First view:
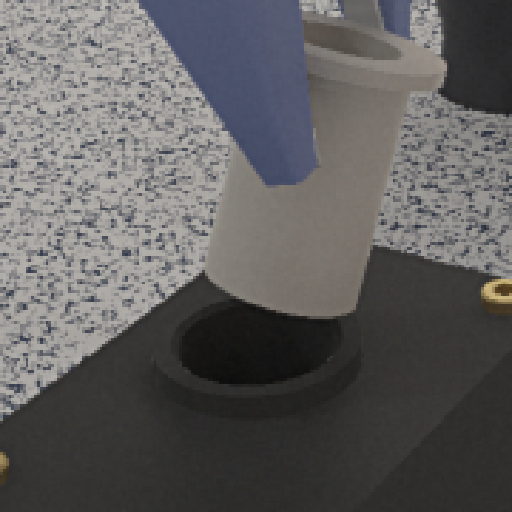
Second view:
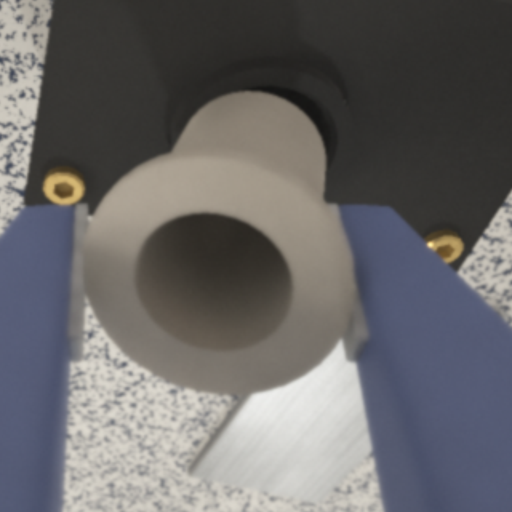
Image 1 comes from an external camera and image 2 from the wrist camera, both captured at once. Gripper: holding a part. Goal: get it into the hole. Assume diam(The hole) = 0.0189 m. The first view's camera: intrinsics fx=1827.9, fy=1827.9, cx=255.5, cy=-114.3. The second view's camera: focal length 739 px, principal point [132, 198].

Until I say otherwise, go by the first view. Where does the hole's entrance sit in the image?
[256, 338]

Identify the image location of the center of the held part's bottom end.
[279, 283]

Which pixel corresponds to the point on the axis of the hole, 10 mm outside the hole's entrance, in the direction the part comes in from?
[250, 262]

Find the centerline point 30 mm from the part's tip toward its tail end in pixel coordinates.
[340, 40]

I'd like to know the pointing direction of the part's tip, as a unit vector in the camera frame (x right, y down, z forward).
[-0.23, 0.96, 0.13]

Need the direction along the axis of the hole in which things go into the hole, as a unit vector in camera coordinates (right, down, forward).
[0.07, 0.96, 0.29]

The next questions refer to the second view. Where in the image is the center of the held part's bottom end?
[250, 162]

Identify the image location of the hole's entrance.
[261, 149]

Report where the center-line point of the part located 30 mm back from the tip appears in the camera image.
[211, 283]

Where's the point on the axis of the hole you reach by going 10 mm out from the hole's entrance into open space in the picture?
[272, 195]

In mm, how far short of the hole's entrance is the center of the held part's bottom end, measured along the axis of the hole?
6.3 mm

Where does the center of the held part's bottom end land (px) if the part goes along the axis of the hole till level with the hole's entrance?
[244, 135]

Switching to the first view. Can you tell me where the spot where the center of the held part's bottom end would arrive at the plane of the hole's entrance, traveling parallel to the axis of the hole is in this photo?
[283, 330]

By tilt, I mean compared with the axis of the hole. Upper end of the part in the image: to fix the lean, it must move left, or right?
left

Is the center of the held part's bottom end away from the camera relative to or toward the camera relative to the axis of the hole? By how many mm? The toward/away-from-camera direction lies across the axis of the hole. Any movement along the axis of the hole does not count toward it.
Away, 1.3 mm

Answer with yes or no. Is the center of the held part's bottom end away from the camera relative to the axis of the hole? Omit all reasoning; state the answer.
Yes

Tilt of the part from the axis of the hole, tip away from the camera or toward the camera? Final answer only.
Toward

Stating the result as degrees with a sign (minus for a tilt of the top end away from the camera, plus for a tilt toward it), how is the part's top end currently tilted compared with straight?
-9°

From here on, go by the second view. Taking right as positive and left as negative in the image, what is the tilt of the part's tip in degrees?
11°

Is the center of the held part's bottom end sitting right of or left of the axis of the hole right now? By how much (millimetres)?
Left, 1.8 mm
